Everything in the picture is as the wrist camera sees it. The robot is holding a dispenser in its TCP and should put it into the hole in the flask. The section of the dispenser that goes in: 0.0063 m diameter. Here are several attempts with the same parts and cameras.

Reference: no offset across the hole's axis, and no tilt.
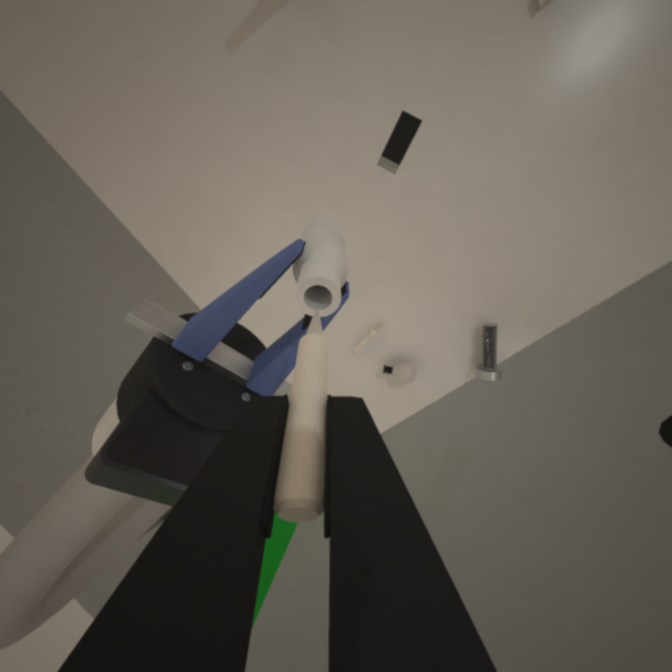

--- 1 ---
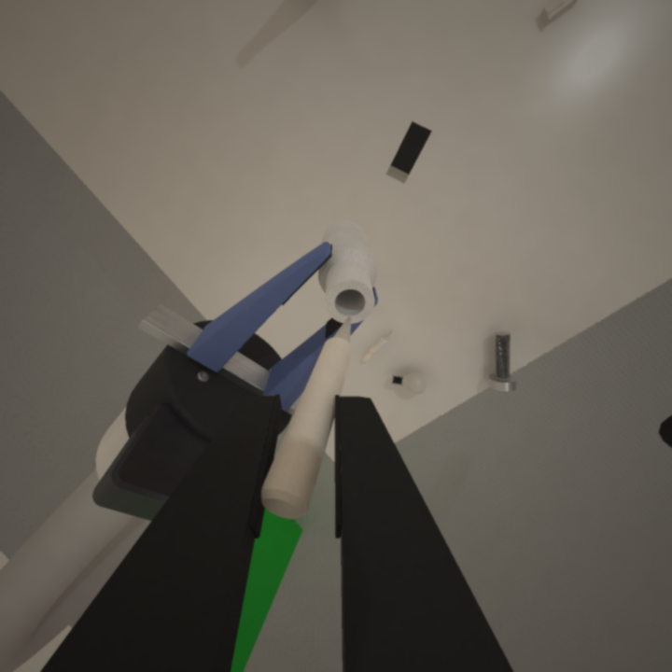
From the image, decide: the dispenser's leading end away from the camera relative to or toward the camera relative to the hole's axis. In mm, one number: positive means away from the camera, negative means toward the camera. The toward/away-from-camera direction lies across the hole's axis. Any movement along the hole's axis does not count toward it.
4.3
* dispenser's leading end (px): (349, 318)

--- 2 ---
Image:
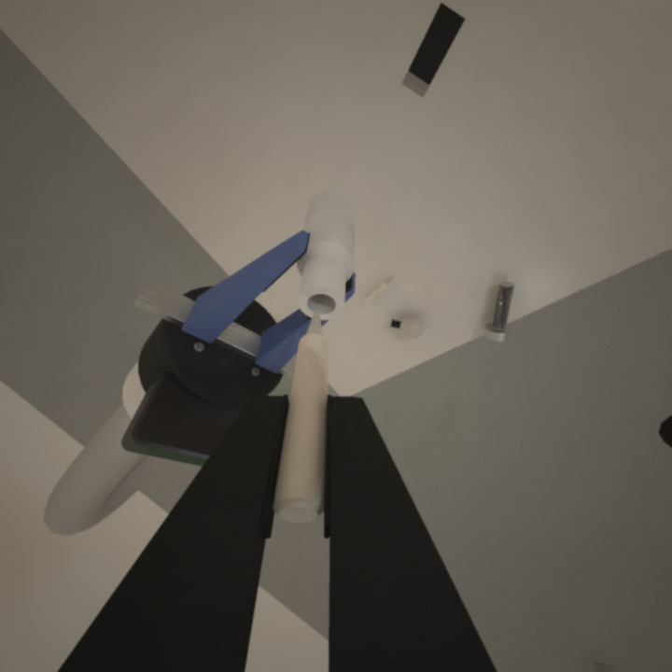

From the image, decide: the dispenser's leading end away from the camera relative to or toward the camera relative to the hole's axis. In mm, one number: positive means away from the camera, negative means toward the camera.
-2.6
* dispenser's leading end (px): (316, 311)

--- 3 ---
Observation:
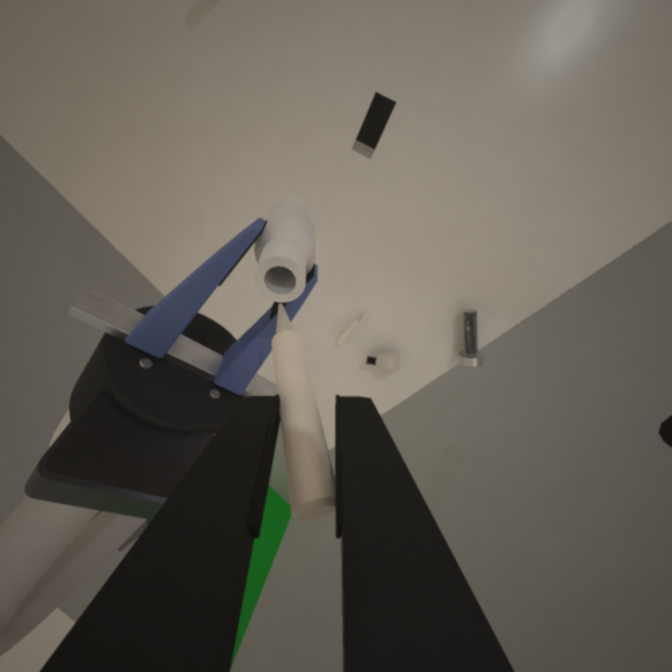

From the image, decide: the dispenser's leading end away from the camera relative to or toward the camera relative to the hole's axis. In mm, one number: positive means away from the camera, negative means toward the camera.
5.6
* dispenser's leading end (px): (280, 305)

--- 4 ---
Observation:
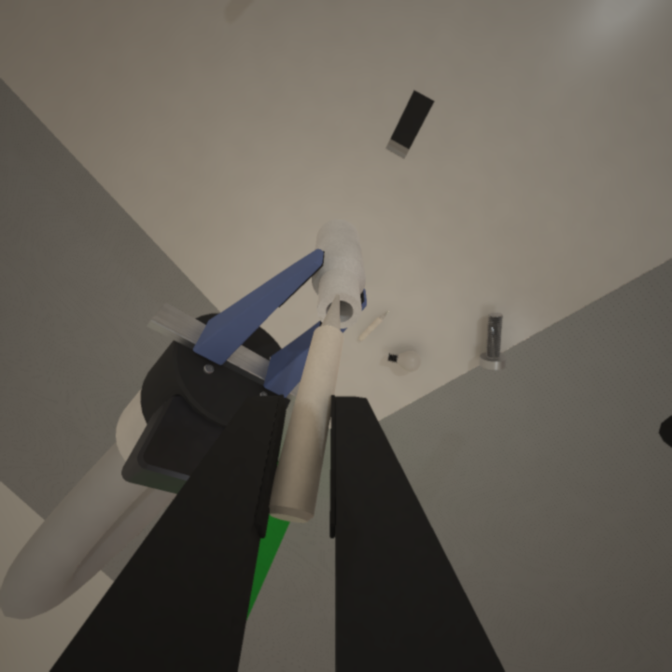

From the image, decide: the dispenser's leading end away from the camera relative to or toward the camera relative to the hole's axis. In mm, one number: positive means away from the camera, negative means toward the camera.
-12.9
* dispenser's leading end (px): (337, 295)

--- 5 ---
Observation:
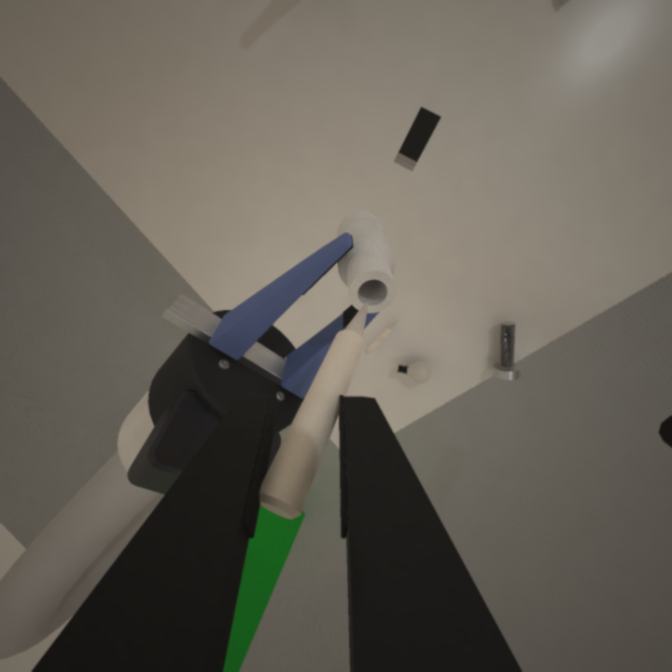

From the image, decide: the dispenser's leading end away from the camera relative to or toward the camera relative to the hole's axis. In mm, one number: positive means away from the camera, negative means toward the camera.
-1.8
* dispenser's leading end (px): (366, 303)

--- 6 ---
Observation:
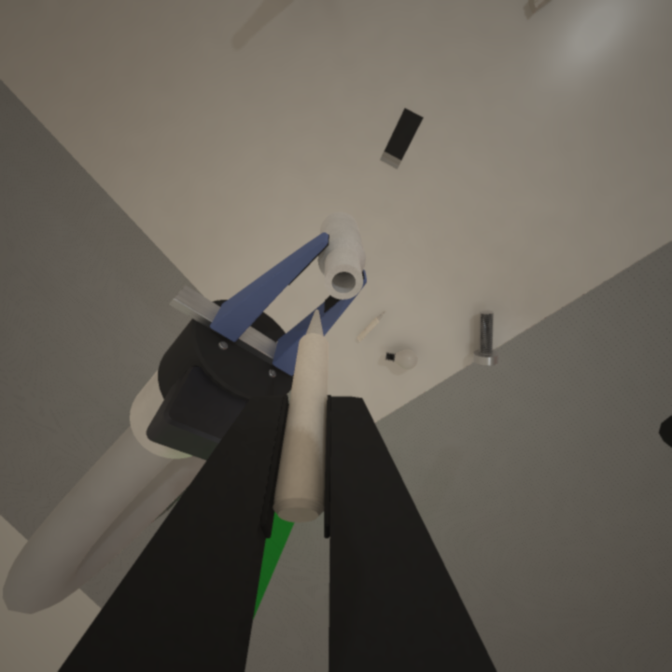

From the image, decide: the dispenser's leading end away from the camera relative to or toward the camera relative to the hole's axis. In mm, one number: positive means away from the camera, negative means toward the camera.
-5.0
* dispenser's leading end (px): (316, 311)

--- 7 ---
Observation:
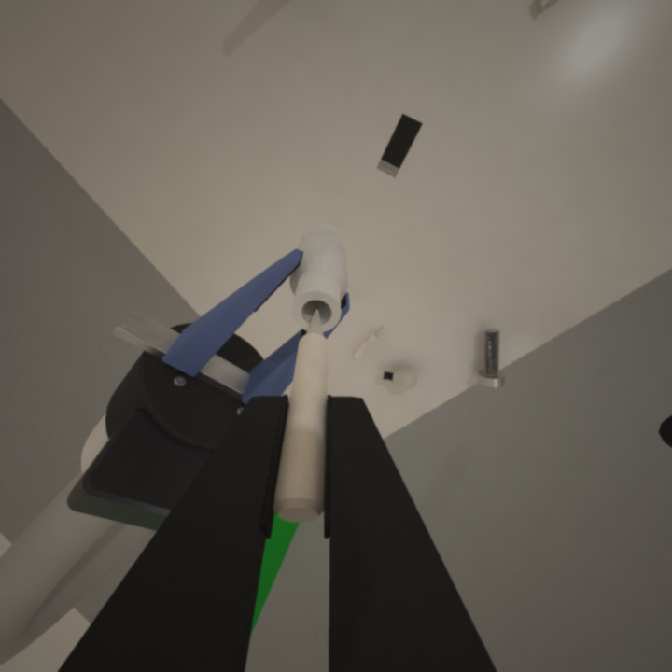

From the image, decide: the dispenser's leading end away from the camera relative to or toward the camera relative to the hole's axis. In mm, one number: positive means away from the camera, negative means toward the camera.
-1.0
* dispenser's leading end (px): (316, 311)
